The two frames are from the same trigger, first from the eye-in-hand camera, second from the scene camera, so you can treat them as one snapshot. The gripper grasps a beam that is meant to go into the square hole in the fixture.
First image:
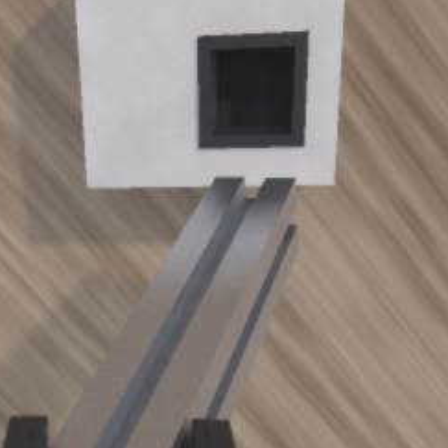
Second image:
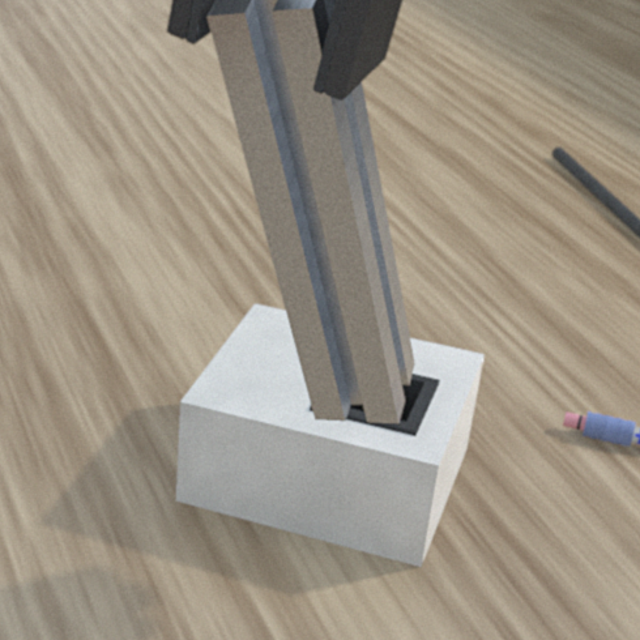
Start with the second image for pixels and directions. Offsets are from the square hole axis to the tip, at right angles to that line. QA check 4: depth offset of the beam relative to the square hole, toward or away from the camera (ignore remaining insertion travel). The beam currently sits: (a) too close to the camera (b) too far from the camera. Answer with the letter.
a

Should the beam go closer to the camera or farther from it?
Farther

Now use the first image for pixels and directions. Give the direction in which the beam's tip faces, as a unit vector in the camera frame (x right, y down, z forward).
[0.35, -0.62, 0.70]

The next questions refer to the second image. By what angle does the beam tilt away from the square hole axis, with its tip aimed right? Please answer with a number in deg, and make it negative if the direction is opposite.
15

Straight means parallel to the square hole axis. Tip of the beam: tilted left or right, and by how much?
Right by 15°

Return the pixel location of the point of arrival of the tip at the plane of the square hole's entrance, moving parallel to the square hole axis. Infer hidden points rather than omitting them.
(357, 449)

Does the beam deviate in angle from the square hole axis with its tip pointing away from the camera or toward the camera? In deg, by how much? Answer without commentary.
Away, 14°

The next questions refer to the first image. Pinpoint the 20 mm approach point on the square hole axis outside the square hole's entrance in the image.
(248, 99)

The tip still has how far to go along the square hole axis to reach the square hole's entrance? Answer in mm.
17 mm

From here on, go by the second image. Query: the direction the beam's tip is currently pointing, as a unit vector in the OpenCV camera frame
[0.25, 0.71, 0.66]

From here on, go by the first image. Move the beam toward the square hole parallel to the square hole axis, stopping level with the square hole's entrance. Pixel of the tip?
(259, 200)

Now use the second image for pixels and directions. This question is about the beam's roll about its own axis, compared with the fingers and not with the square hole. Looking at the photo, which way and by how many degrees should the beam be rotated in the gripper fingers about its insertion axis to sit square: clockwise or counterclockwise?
clockwise, 11°

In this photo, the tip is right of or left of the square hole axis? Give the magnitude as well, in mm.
Left, 3 mm

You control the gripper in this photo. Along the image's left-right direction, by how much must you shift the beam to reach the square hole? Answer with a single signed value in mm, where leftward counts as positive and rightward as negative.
-3 mm

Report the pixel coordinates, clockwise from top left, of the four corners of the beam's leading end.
(334, 361), (415, 363), (398, 423), (315, 419)

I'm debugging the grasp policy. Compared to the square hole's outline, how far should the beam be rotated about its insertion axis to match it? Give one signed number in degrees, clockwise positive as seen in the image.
2°

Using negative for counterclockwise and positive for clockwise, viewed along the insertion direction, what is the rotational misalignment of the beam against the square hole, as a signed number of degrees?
-2°

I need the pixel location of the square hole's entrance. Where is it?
(376, 392)

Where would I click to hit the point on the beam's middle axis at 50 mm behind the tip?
(327, 223)

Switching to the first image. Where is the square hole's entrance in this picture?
(251, 92)

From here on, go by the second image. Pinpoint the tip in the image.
(365, 391)

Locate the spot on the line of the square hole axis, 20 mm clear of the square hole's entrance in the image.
(385, 325)

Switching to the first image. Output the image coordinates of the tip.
(257, 214)

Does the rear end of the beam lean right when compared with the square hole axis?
No

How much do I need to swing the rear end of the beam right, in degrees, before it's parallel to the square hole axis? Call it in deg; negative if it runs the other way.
11
